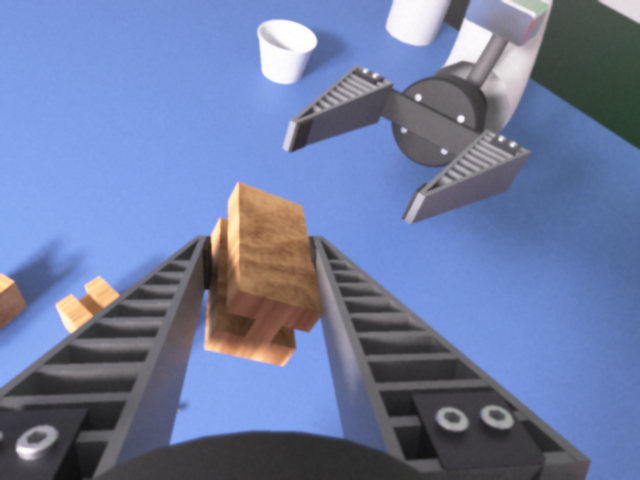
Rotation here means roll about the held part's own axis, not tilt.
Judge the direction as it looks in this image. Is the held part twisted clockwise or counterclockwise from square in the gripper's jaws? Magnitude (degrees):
clockwise, 25°
